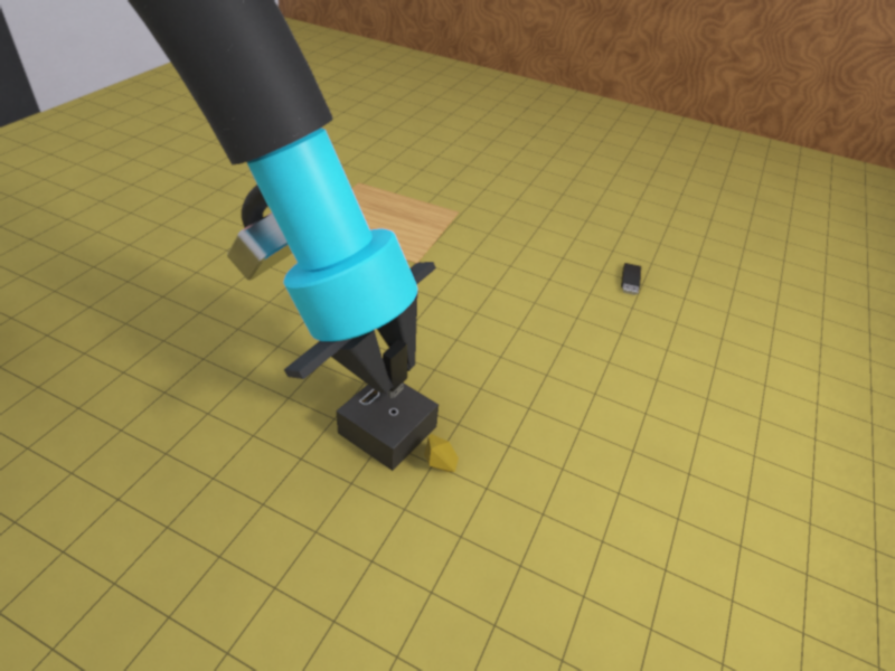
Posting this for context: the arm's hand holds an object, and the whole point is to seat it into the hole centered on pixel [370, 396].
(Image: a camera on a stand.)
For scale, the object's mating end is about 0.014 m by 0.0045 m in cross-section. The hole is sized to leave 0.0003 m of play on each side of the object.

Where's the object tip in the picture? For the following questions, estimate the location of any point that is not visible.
[396, 391]
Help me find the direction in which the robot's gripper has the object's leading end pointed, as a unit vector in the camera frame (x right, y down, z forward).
[-0.03, 0.72, 0.69]
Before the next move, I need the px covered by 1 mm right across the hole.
1.4
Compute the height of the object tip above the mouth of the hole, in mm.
11.1
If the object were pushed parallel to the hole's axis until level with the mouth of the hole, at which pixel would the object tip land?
[396, 402]
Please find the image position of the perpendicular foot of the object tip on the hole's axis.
[370, 386]
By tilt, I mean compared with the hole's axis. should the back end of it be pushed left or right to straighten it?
right
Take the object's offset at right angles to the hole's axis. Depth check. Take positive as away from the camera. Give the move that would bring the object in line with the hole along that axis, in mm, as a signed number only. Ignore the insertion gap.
+5.3
